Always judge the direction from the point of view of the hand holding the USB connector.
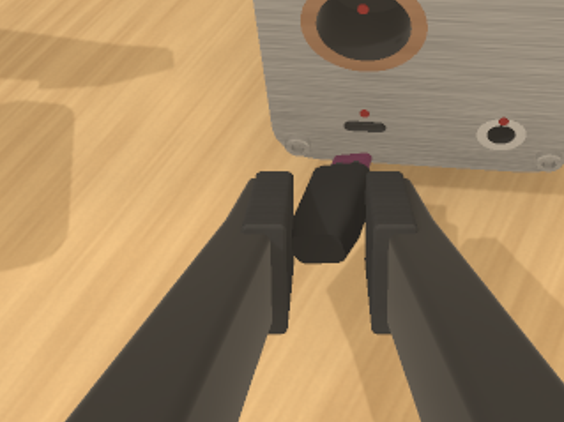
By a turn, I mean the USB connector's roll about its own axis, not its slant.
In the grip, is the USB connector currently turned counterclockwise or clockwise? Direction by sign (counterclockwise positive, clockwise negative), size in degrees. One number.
17
